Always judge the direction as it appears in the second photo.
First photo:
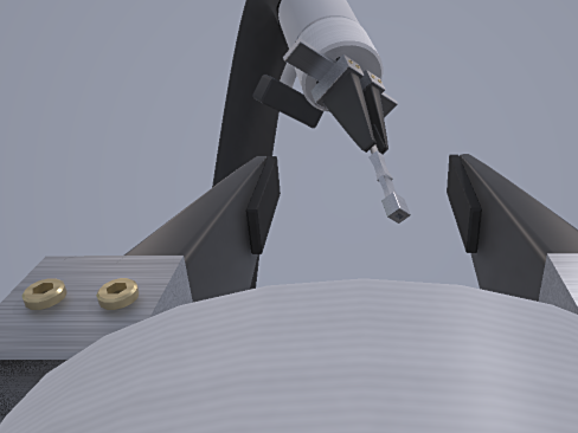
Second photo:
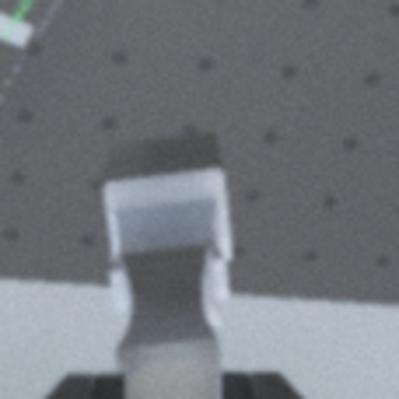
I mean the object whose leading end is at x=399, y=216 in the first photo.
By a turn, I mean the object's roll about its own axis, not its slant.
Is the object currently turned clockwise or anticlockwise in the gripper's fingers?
anticlockwise
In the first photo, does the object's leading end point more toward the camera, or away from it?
toward
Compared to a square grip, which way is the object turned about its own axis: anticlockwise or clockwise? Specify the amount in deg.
6° anticlockwise
